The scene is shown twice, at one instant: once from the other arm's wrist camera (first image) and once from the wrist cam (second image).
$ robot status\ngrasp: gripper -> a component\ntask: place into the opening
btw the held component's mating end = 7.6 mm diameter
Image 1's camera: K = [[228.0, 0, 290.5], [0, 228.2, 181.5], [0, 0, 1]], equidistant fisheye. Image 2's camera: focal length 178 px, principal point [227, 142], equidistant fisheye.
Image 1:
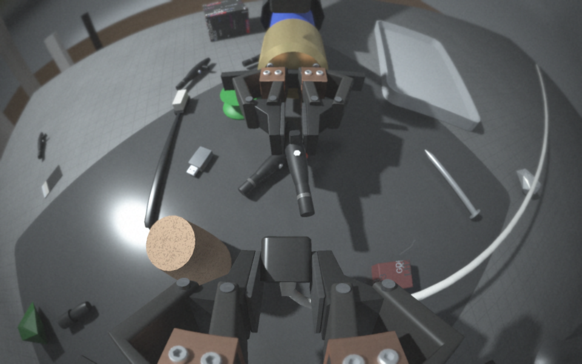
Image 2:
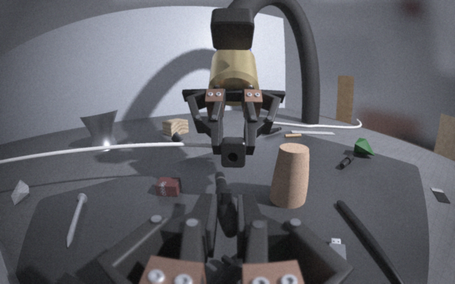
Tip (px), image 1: [307, 214]
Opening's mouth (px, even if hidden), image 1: [287, 242]
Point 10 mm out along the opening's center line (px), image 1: [288, 221]
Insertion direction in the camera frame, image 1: [0.00, 0.89, -0.45]
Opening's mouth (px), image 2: [232, 157]
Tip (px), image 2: [219, 175]
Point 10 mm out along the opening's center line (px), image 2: [232, 162]
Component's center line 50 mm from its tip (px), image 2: [227, 218]
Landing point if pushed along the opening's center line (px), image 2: [220, 167]
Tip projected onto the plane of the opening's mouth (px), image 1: [308, 246]
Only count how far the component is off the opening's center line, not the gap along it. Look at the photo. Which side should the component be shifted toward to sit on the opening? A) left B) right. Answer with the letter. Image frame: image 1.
A
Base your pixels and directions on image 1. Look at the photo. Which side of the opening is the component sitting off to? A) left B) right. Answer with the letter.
B
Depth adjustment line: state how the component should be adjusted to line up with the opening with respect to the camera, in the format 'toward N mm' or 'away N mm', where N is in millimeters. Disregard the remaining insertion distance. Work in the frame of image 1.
toward 9.3 mm
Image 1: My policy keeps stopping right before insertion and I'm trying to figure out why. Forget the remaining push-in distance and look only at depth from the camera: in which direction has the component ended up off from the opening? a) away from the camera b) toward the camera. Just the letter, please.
a
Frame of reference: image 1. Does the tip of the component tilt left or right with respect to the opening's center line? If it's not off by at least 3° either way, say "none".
Right
